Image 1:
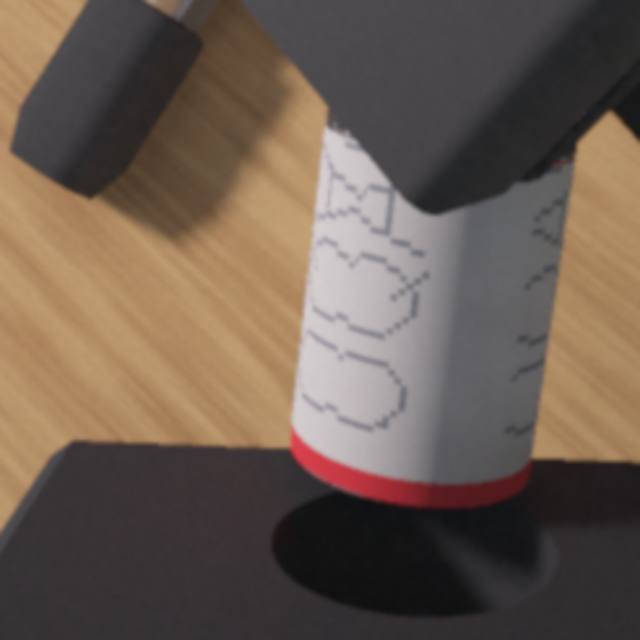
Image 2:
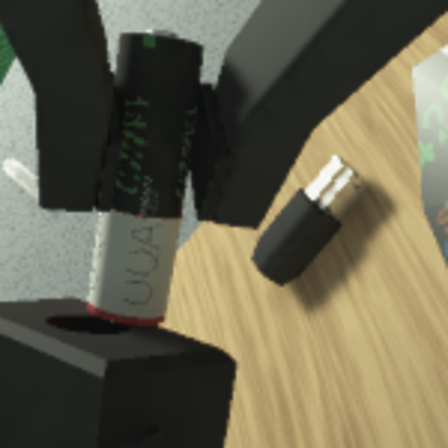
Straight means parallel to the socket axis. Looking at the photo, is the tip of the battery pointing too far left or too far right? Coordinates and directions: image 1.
It's pointing too far left.

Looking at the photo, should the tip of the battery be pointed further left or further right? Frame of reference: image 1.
It should be pointed further right.

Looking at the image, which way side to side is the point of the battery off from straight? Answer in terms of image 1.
Left

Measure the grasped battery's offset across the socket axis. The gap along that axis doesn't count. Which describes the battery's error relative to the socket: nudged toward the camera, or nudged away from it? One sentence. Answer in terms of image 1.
It's nudged away from the camera.

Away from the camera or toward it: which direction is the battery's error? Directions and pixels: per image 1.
Away from the camera.

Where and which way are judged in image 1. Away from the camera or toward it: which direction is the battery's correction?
Toward the camera.
